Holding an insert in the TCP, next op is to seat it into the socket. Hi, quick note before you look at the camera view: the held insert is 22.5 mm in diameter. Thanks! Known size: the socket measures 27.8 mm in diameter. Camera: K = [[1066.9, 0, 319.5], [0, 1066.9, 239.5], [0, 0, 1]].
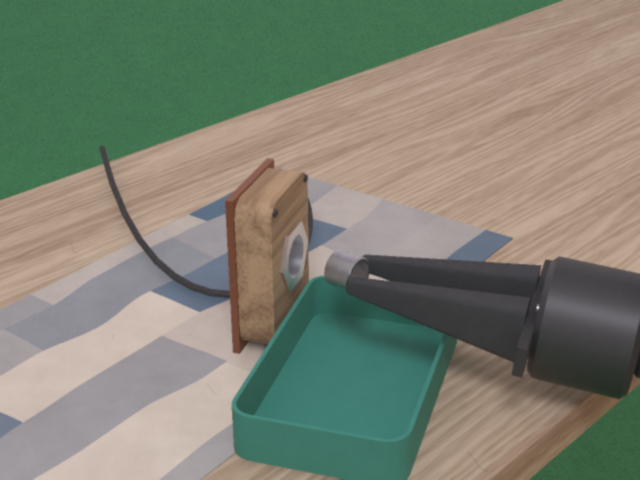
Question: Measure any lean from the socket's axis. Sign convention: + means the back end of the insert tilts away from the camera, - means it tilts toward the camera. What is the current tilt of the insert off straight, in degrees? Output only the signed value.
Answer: -19
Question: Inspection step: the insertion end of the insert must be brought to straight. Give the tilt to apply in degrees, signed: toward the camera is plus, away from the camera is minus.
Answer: 19°
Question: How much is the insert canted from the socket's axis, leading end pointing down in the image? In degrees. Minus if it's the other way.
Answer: -9
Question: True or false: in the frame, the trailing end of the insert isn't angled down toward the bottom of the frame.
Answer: False
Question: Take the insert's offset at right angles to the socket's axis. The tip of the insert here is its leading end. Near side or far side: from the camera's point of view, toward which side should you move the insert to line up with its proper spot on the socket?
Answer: Far side
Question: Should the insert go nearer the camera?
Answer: No
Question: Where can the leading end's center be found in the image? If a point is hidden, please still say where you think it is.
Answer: [335, 267]
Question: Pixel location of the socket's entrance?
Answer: [296, 256]
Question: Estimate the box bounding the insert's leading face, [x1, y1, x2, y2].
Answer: [324, 249, 347, 284]
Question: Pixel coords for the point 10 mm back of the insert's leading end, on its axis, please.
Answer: [348, 271]
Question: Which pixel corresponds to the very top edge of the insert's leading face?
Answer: [340, 249]
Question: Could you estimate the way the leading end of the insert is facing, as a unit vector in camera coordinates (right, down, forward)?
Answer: [-0.77, -0.27, 0.57]
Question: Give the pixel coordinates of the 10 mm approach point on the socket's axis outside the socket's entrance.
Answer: [311, 258]
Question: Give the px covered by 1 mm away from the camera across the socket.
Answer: 0.5
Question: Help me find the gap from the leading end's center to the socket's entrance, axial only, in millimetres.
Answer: 29
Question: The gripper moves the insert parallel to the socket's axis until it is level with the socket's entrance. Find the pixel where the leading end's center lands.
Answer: [291, 260]
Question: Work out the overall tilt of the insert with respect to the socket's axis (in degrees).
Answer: 21
